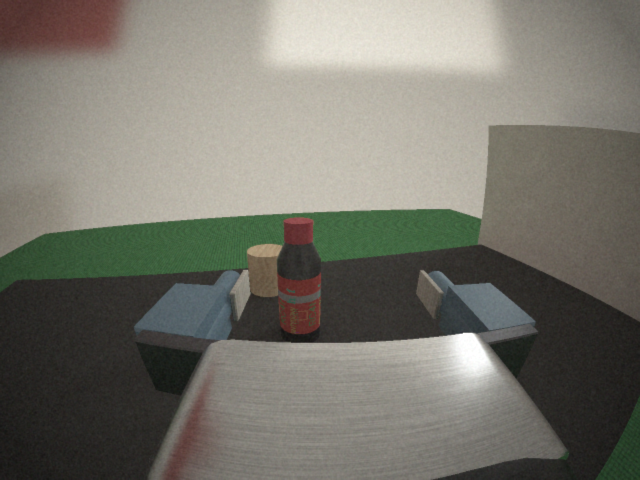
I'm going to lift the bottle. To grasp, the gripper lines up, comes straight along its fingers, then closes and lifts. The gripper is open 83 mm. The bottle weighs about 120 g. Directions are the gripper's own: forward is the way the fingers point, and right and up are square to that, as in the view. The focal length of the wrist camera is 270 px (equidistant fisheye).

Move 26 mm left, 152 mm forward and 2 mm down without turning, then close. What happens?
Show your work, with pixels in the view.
Open fingertips: [259, 217] and [340, 218]
Their height above the table: 127 mm
Way in: clear.
The fingers overlap it by 34 mm from their tips.
Width at the pads: 27 mm
Once gripped, the pads press on it head-on.
Weight: about 120 g
Center of mass: [299, 289]
The pads can hold that.
Answer: It's held firmly, and lifts cleanly.
